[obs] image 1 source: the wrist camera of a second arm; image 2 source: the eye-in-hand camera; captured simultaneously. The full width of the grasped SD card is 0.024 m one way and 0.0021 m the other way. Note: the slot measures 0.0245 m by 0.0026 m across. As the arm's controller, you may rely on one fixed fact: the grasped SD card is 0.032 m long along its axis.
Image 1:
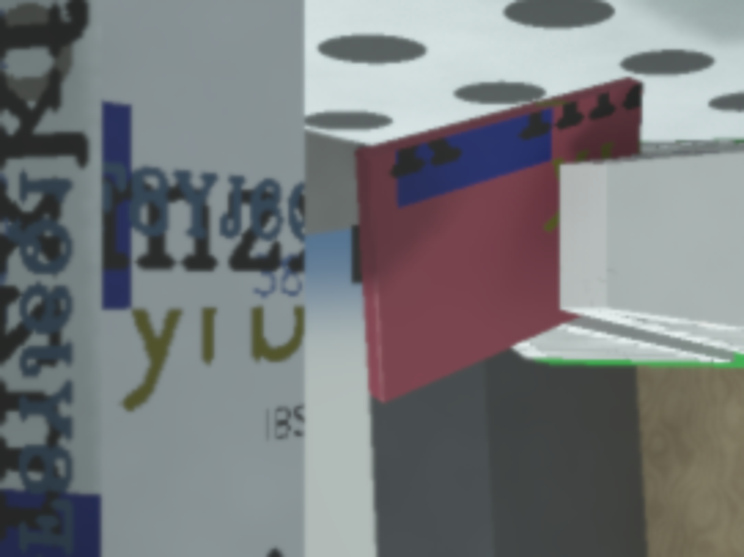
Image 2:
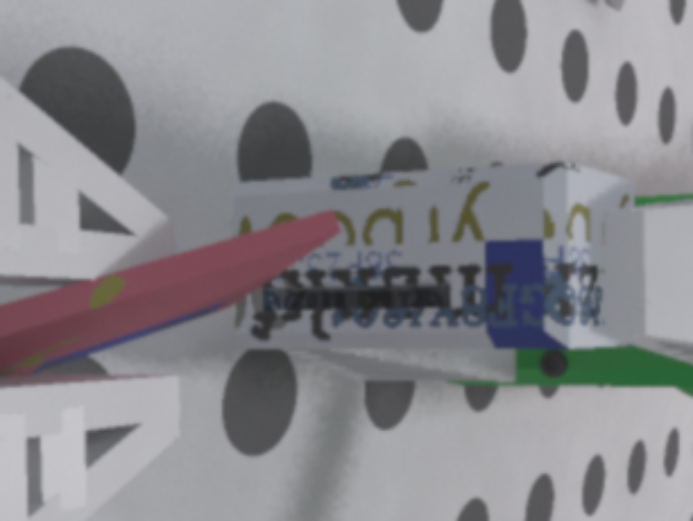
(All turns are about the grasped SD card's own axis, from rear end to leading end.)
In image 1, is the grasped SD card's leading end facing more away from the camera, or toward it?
Toward
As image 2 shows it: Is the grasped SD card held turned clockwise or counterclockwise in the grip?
Counterclockwise
